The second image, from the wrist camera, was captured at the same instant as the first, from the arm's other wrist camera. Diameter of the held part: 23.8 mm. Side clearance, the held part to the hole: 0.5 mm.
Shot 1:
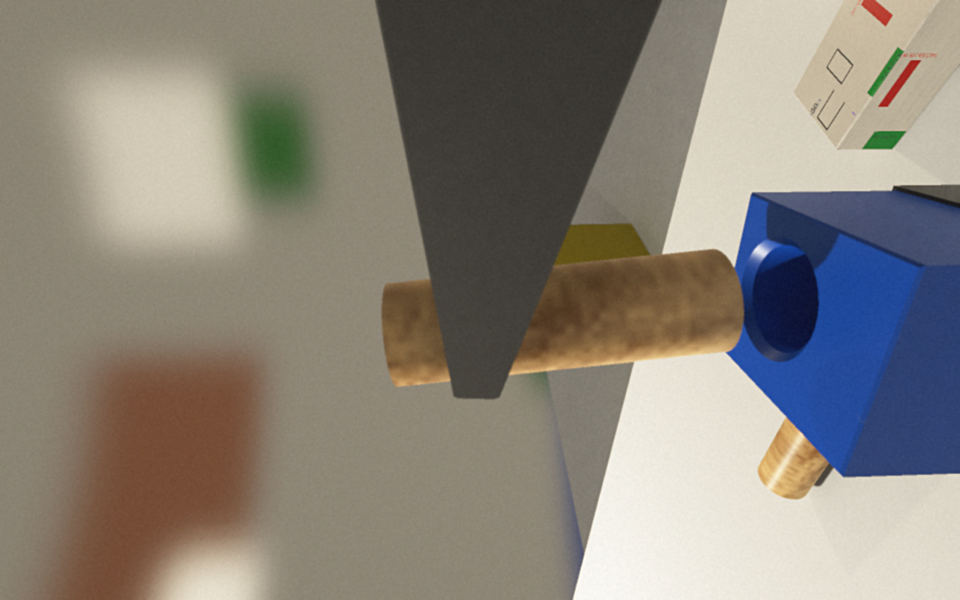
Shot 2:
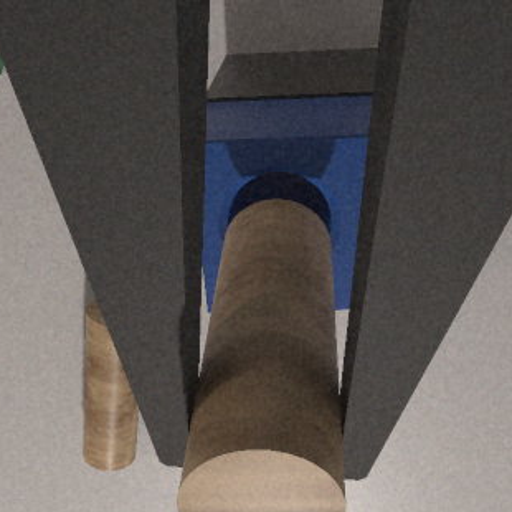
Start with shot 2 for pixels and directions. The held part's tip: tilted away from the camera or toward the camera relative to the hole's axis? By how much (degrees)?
Toward, 5°
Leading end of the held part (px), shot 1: (716, 300)
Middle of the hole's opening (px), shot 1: (774, 299)
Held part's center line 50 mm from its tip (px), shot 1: (499, 323)
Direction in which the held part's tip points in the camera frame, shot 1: [0.99, -0.11, -0.01]
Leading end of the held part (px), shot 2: (277, 249)
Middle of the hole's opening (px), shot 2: (279, 226)
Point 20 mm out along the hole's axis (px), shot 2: (276, 261)
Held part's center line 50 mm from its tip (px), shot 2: (268, 396)
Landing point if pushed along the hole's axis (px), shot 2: (279, 225)
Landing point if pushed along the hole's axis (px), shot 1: (774, 299)

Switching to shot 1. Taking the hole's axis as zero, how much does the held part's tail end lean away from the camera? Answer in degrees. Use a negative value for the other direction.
2

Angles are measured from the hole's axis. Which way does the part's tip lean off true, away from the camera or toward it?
Toward
